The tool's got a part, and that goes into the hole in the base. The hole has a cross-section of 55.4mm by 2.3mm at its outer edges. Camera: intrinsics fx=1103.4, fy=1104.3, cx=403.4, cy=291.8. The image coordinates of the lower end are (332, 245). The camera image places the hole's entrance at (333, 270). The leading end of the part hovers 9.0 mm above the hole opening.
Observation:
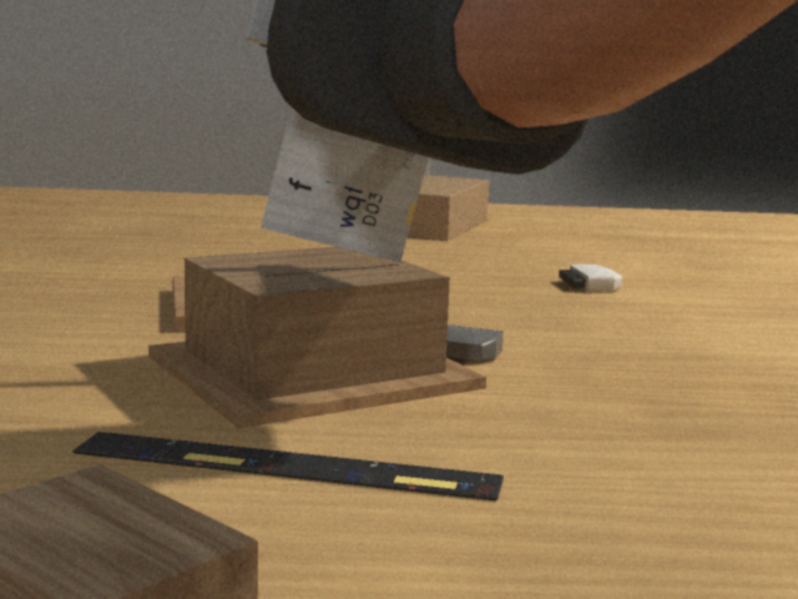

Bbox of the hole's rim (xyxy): [263, 264, 399, 277]
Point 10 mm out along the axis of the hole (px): (334, 243)
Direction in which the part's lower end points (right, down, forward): [-0.26, 0.96, 0.09]
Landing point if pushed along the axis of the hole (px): (331, 269)
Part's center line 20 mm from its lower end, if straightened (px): (333, 191)
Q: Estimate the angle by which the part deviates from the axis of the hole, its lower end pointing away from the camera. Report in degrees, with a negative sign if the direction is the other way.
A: -6.9
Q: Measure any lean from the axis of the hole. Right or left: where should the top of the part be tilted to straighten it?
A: left
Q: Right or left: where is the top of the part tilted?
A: right
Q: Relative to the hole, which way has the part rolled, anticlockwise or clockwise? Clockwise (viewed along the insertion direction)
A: Clockwise
